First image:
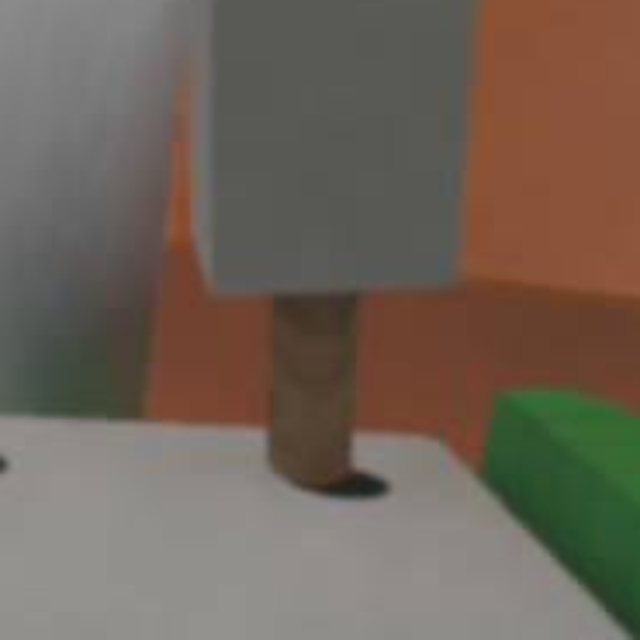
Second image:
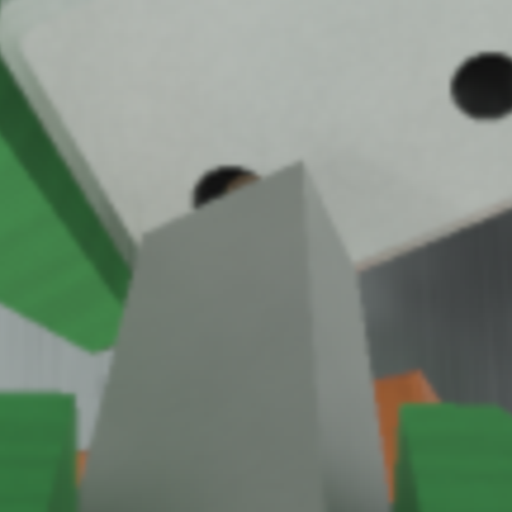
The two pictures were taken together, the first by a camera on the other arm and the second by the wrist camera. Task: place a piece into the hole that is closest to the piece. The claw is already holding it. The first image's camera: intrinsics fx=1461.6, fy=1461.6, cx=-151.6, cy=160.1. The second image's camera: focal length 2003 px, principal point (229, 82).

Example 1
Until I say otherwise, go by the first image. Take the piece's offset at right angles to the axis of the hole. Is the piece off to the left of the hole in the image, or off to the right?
It's off to the left.
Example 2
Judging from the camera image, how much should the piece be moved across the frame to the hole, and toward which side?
1.5 mm toward the right
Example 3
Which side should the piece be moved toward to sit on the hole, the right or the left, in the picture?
right
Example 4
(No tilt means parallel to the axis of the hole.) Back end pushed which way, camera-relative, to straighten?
Away from the camera.
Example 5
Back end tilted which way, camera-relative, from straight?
Toward the camera.
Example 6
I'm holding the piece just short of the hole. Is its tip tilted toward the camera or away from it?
Away from the camera.
